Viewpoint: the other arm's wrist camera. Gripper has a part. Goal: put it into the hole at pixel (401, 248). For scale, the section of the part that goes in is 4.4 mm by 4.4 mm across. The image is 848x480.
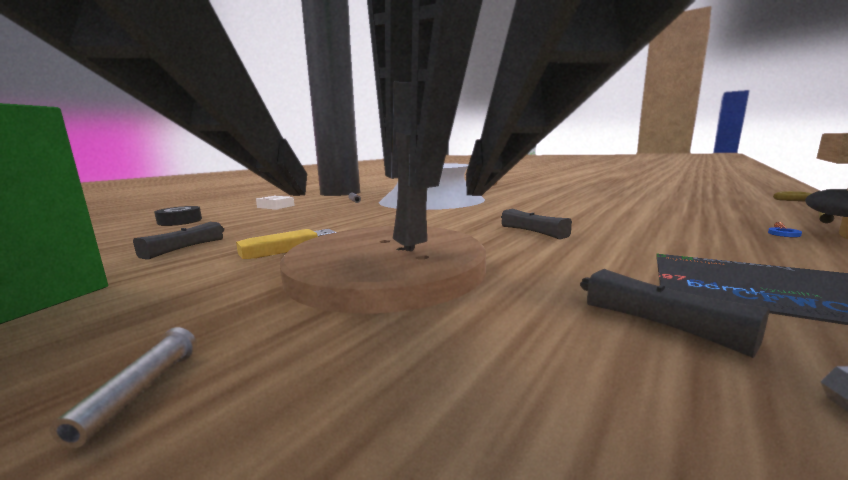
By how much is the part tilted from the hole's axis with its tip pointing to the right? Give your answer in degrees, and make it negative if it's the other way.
-4.7
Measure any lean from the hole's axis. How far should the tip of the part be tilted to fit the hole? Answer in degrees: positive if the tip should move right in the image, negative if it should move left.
+4.7°
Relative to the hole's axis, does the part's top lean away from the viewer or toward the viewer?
Toward
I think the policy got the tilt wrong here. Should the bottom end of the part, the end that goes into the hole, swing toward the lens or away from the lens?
toward
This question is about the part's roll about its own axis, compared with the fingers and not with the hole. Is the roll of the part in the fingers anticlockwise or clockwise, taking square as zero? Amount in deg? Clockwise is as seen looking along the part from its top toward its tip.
Can't tell exactly from this view: somewhere between 15.0° clockwise and 30.0° anticlockwise. A closer look or another angle would help.
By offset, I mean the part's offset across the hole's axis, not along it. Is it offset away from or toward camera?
Toward
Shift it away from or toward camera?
Away
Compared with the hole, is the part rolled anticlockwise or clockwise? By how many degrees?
Unclear from this view: somewhere between 26.0° clockwise and 18.0° anticlockwise. A closer look or another angle would help.
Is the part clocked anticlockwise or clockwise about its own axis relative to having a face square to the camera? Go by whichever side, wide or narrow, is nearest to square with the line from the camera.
Anticlockwise
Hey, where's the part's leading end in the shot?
(409, 249)
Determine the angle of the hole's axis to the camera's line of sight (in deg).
73.8
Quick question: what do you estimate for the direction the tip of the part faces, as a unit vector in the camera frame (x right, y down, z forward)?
[-0.06, 0.91, 0.40]
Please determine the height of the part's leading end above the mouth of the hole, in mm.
1
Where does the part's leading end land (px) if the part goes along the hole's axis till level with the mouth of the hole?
(409, 253)
